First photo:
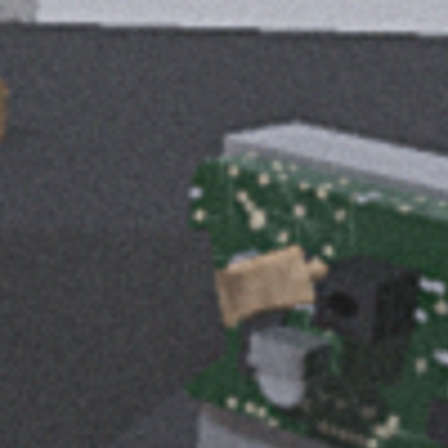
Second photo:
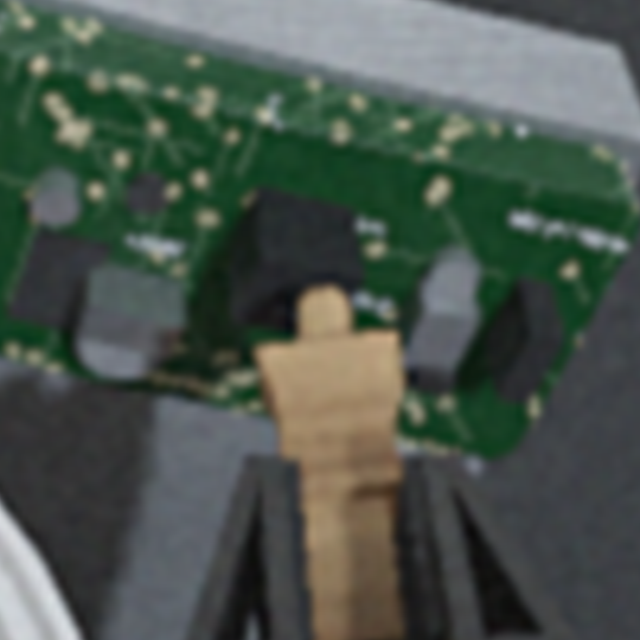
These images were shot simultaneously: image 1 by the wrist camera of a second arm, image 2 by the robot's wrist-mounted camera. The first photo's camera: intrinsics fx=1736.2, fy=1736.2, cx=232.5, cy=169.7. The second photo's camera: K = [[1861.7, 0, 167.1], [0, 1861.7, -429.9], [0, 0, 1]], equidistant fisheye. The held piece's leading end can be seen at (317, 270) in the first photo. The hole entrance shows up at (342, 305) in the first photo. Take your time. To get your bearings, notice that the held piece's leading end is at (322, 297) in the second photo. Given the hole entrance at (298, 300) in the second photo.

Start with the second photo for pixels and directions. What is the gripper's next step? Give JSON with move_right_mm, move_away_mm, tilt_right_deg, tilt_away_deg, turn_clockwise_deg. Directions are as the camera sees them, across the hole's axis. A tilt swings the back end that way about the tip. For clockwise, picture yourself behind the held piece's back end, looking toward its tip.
{"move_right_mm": -1.9, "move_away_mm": 4.8, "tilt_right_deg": 0, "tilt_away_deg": 0, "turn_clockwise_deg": 26}

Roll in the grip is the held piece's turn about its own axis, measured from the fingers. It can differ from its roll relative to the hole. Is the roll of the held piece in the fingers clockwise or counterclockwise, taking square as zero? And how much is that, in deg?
Can't tell exactly from this view: somewhere between 6.0° clockwise and 27.0° counterclockwise. I'd look again from closer, or from another side.
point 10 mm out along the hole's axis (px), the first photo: (292, 321)
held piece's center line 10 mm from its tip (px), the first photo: (265, 286)
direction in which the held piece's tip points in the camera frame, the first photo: [0.62, -0.12, 0.78]
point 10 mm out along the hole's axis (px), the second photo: (305, 381)
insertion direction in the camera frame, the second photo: [0.00, -0.30, 0.95]
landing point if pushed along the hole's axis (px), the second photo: (317, 253)
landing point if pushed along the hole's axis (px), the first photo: (345, 262)
